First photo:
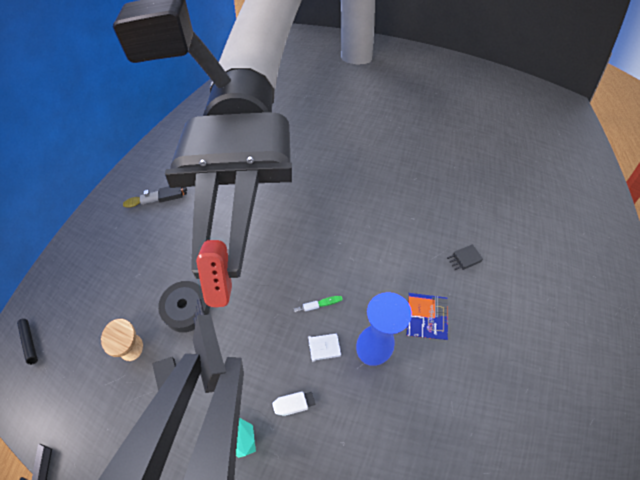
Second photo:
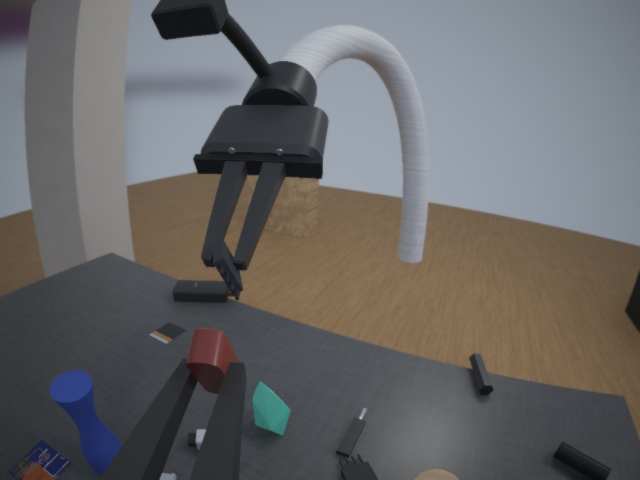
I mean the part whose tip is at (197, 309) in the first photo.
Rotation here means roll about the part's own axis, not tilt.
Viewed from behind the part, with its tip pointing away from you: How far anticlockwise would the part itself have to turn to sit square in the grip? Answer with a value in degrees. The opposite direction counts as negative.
24
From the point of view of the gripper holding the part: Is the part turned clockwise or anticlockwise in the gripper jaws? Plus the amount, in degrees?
Clockwise, 24 degrees
